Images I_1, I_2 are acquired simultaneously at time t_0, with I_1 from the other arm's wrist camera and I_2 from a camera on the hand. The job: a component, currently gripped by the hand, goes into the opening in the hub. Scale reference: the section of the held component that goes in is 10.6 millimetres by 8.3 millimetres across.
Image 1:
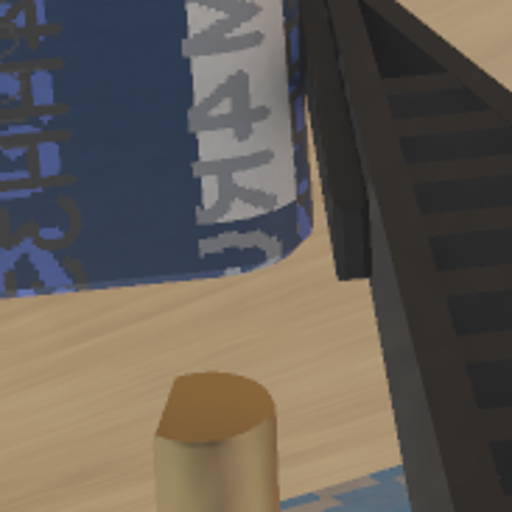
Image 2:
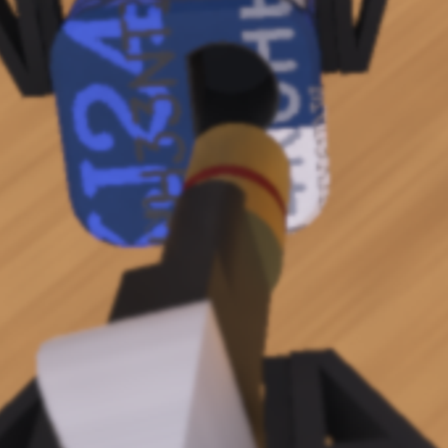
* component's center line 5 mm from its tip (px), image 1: (206, 467)
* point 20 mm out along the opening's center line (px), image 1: (186, 480)
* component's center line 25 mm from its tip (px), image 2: (218, 275)
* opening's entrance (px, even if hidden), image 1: (163, 224)
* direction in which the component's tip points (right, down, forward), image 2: [-0.03, -0.37, 0.93]
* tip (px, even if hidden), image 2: (237, 173)
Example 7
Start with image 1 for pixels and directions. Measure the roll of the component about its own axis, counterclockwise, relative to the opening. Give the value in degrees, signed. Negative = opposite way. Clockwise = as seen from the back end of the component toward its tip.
+10
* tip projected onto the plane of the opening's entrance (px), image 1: (186, 204)
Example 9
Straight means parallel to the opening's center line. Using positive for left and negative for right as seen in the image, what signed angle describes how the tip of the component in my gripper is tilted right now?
-2°
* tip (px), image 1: (203, 405)
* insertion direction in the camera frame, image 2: [-0.07, -0.37, 0.93]
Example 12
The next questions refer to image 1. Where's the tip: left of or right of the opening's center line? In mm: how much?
1.7 mm right
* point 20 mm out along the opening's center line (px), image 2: (216, 158)
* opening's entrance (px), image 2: (224, 95)
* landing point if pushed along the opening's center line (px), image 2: (242, 122)
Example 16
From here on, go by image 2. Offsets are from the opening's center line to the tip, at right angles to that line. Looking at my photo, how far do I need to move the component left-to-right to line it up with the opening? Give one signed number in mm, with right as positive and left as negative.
-2.2 mm
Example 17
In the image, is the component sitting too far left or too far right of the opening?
Right
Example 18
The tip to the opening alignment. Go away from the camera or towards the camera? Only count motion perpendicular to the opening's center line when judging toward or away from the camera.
towards
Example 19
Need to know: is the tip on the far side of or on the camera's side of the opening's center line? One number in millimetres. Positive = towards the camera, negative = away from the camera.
-2.7
